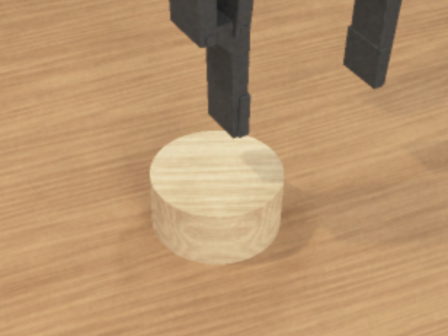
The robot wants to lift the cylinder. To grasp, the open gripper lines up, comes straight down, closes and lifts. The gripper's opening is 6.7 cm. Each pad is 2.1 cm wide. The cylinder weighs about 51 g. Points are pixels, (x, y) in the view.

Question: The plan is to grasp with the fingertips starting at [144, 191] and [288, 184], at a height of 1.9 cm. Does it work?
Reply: Yes.
